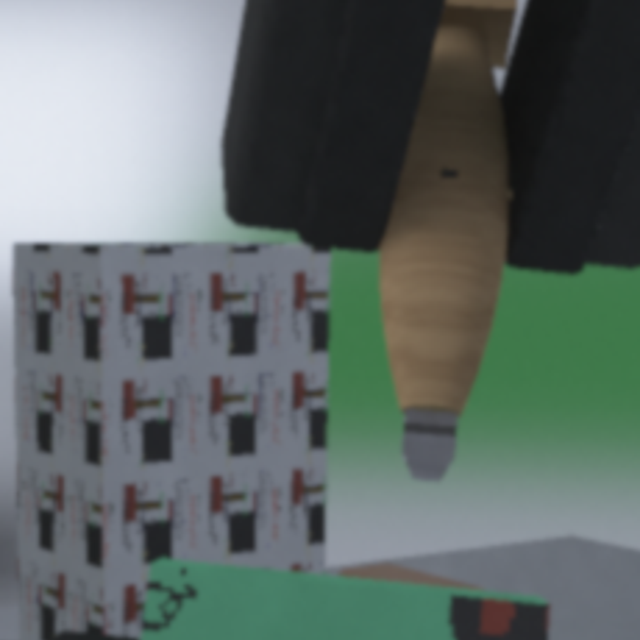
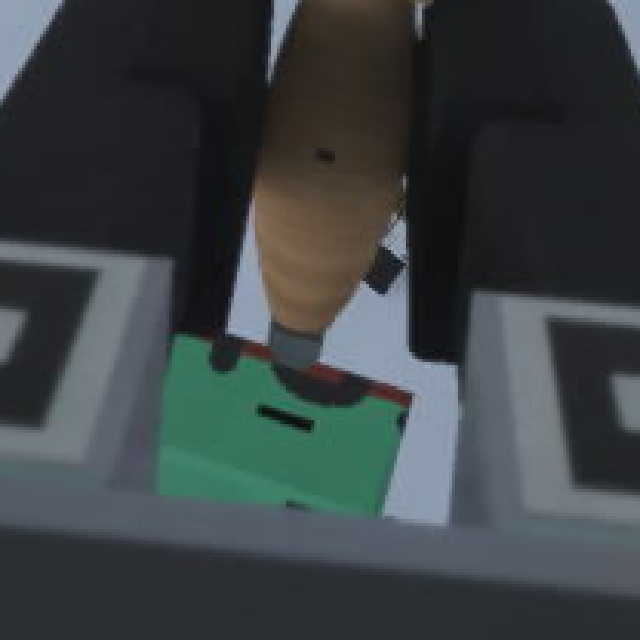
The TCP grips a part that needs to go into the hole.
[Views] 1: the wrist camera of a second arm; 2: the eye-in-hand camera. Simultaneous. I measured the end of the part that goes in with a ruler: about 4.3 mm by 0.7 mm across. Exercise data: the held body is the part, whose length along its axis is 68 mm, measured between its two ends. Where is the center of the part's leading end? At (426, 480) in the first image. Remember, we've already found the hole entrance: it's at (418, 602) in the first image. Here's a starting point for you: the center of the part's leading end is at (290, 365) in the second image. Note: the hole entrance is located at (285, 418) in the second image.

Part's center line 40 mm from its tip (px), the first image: (454, 64)
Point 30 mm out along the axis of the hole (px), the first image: (450, 257)
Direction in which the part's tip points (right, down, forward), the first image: [-0.10, 0.94, -0.34]
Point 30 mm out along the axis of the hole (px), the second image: (332, 196)
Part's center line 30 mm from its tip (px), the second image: (343, 90)
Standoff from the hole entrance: 9.8 mm
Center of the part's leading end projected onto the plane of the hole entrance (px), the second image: (276, 431)
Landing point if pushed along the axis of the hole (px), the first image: (415, 597)

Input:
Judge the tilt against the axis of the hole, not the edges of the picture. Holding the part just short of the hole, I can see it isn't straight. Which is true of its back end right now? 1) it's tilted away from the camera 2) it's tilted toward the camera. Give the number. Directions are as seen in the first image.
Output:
1

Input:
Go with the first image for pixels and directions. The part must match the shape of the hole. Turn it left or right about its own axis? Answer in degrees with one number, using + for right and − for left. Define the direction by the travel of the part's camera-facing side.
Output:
0

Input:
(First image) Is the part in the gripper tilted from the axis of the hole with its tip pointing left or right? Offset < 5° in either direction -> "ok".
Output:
ok

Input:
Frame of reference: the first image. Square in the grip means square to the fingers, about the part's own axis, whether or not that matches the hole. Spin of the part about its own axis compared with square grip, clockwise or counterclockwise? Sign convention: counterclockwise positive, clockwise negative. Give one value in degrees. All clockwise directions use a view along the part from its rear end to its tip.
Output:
-10

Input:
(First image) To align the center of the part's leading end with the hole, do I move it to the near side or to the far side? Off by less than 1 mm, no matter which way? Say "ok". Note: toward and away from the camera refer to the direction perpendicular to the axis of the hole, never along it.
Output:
Far side

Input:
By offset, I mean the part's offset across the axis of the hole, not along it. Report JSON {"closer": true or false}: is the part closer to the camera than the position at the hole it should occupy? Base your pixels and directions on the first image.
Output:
{"closer": true}

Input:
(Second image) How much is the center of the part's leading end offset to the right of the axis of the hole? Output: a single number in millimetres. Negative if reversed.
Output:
-0.5

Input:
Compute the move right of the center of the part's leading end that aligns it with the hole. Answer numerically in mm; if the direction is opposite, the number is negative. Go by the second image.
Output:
0.5
